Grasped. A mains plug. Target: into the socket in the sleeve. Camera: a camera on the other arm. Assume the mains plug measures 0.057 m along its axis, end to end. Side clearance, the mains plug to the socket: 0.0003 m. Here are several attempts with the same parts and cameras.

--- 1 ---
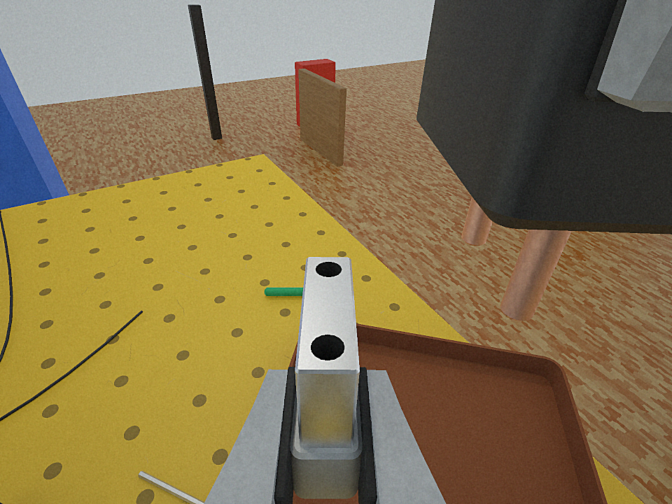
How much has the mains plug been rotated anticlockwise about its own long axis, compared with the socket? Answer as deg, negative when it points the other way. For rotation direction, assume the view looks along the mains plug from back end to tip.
0.0
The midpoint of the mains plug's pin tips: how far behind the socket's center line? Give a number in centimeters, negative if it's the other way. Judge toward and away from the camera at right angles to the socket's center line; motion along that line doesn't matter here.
+0.86
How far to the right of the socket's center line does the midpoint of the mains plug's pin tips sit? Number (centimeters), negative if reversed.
+2.50
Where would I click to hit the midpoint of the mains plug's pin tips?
(491, 272)
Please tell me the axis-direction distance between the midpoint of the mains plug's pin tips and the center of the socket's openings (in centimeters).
0.55 cm

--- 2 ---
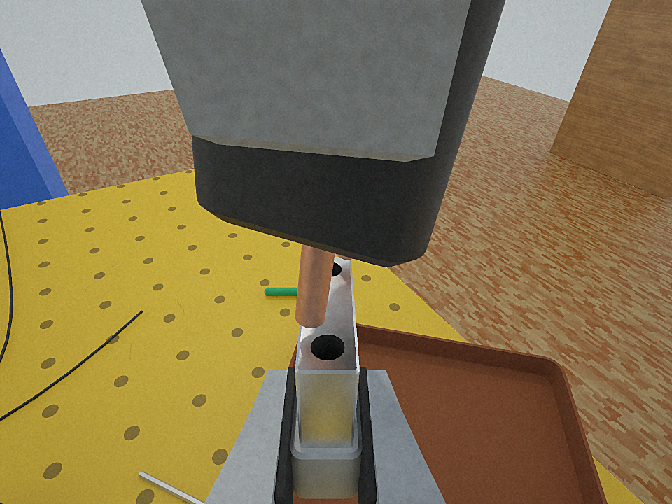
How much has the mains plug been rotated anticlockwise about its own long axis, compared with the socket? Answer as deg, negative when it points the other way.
-18.0
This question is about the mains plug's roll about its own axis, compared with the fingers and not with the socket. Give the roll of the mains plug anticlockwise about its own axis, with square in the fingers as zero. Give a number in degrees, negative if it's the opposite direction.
-5.4
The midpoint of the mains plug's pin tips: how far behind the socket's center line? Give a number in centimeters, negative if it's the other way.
+0.24
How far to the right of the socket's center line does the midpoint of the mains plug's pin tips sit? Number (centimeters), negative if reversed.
+0.03
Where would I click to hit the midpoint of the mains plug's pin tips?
(330, 283)
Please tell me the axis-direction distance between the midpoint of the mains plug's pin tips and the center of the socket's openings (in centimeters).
0.23 cm

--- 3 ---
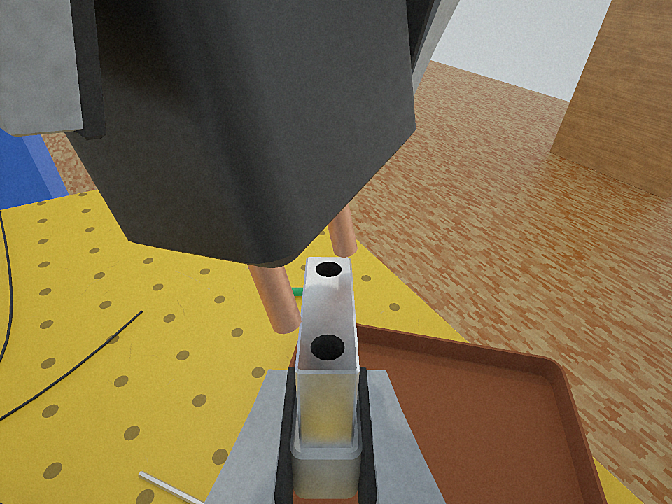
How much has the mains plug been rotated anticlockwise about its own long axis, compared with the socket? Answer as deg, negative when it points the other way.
-28.9
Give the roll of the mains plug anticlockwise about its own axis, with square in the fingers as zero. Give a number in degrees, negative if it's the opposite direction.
+3.2
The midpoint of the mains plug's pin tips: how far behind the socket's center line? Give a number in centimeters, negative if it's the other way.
+0.13
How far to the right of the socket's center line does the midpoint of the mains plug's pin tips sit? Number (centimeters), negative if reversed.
-0.13
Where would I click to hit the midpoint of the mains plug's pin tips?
(320, 284)
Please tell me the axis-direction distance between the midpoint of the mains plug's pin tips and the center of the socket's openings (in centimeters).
0.28 cm

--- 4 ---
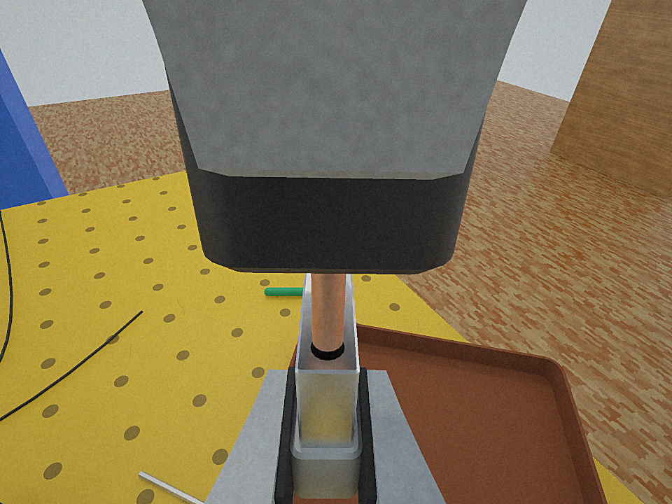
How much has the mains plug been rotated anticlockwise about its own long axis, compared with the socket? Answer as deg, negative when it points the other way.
0.0
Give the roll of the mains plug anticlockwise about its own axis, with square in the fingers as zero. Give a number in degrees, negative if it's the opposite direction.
0.0
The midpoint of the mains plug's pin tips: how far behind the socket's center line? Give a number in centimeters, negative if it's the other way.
0.00
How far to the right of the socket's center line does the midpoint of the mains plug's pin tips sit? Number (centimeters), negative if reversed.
0.00
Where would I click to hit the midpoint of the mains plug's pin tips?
(328, 299)
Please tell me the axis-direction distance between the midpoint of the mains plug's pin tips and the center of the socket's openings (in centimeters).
0.09 cm

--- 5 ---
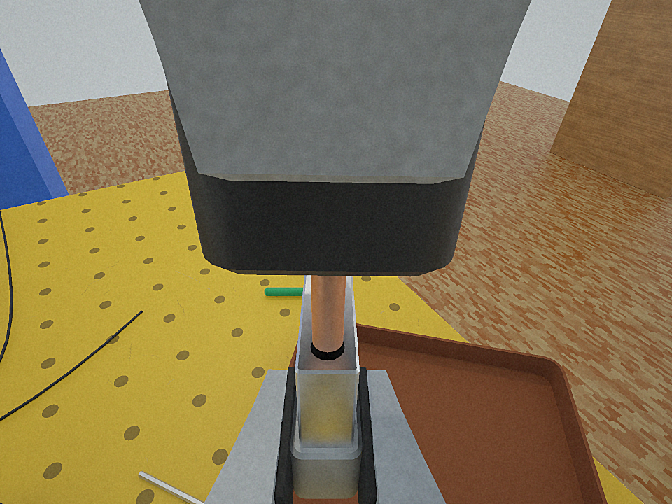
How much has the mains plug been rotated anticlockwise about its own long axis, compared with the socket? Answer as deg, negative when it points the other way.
0.0
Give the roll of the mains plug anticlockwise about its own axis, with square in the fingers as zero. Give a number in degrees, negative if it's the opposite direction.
0.0
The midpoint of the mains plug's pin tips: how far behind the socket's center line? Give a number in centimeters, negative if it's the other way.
0.00
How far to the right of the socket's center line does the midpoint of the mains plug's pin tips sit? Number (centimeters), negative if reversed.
0.00
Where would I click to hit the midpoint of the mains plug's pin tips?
(328, 299)
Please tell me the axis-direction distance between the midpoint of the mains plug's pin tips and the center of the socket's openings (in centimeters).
0.09 cm

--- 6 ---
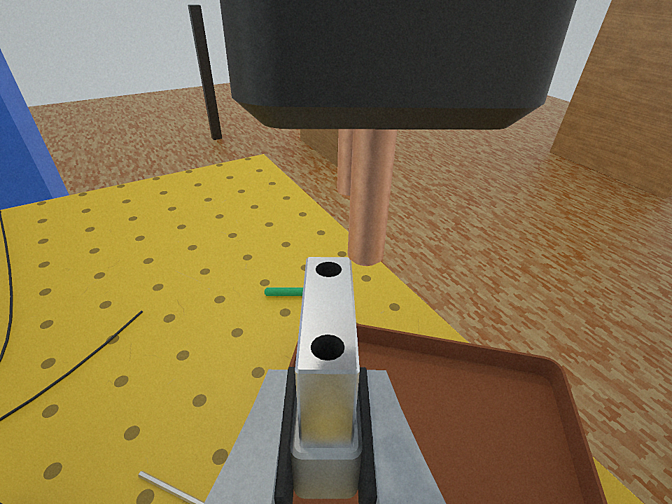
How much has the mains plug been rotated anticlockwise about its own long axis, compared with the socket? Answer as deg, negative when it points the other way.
+3.2
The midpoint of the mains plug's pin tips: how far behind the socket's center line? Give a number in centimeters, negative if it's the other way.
+0.05
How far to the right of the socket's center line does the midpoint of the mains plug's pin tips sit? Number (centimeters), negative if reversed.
+0.39
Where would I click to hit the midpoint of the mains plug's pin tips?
(356, 220)
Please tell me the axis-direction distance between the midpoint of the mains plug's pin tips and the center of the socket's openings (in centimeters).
1.53 cm

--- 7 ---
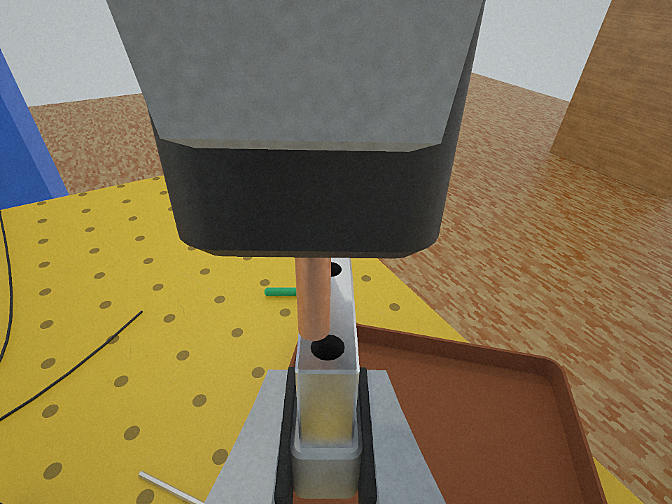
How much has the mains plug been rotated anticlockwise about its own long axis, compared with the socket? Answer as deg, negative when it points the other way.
0.0
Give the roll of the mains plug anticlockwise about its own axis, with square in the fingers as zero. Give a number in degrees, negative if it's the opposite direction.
0.0
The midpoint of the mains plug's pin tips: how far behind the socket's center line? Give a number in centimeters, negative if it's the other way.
0.00
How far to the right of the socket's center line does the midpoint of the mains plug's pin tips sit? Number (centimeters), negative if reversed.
-0.19
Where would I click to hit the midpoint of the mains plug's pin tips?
(316, 288)
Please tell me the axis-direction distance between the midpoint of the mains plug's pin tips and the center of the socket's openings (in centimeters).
0.31 cm

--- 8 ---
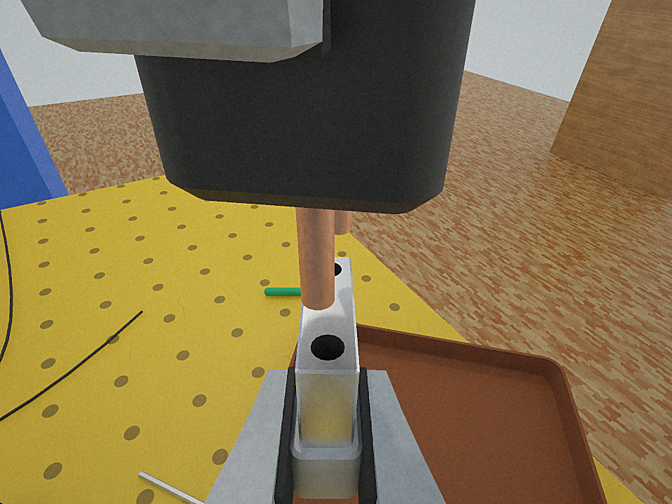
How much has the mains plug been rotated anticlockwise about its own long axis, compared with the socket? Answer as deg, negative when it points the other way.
-9.3
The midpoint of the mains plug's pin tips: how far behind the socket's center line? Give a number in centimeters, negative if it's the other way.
0.00
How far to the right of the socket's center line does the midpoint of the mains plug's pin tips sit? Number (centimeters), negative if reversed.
+0.02
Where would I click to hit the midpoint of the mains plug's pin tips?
(330, 261)
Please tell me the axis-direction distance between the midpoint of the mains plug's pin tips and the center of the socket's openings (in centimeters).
0.84 cm
